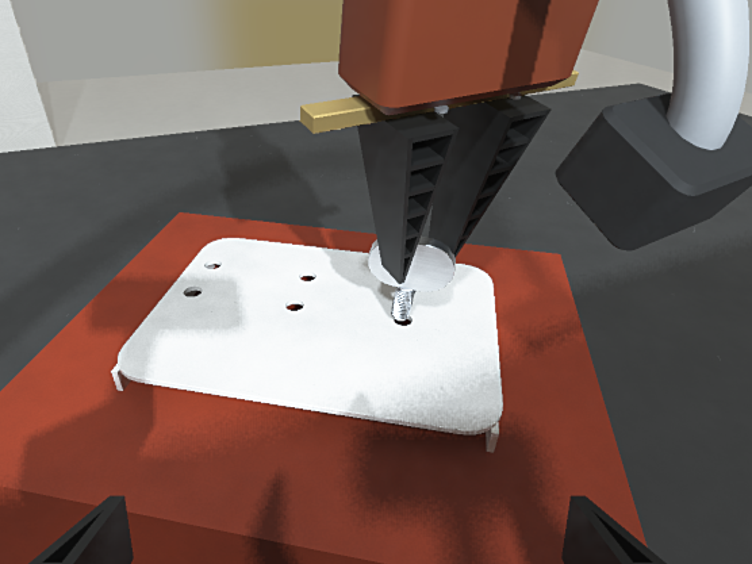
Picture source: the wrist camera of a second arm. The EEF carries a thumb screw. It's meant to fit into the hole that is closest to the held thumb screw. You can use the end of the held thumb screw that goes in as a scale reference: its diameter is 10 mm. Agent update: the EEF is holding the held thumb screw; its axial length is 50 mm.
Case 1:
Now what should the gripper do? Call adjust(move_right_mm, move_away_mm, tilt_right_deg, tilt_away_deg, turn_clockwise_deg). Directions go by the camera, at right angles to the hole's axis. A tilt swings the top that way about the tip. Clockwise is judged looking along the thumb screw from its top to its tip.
adjust(1.8, 0.7, -5, 7, 0)
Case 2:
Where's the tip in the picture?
(399, 313)
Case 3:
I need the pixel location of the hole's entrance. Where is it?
(402, 319)
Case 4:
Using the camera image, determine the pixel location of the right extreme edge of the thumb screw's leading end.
(409, 315)
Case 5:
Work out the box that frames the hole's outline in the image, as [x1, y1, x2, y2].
[393, 313, 412, 325]
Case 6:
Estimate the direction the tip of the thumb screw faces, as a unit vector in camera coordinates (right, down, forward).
[-0.09, 0.73, 0.68]
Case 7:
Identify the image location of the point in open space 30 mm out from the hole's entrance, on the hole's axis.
(407, 272)
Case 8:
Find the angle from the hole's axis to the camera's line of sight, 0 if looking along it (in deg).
51°
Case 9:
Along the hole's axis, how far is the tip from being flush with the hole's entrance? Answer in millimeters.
4.2 mm
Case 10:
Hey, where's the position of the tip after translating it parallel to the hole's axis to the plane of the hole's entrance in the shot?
(399, 320)
